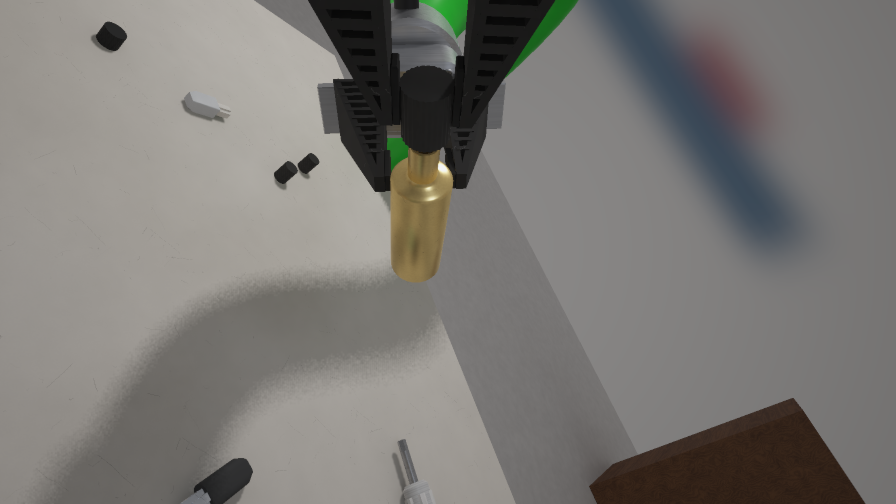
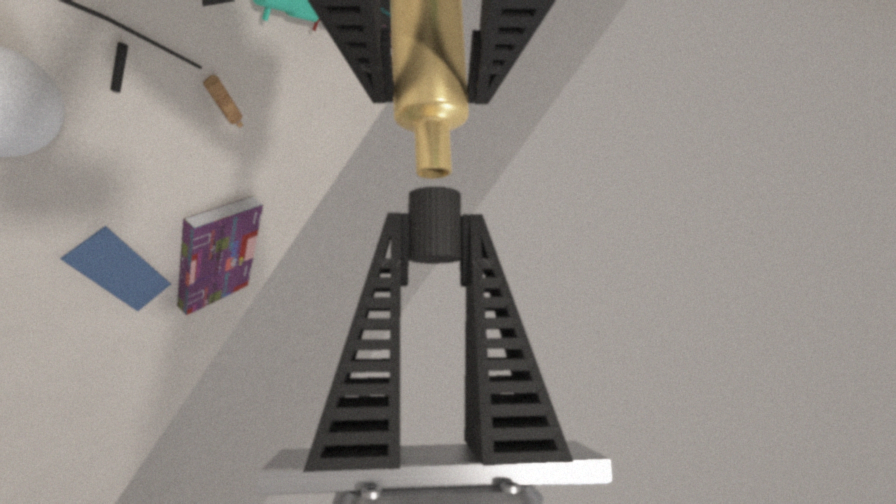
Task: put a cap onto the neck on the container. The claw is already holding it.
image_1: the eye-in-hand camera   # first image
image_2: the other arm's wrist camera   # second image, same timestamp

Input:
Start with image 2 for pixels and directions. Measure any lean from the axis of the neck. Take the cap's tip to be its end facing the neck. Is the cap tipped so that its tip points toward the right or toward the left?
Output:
Its tip points toward the right.
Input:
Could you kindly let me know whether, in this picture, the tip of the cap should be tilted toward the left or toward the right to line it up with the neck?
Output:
The tip should be tilted toward the left.
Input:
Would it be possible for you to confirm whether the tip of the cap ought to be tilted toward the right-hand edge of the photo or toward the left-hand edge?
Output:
It ought to be tilted toward the left-hand edge.
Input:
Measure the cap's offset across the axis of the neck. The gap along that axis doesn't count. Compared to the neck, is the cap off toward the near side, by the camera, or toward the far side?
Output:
Toward the far side, 1.6 mm.
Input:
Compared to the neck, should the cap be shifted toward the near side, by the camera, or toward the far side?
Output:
Toward the near side, 1.6 mm.
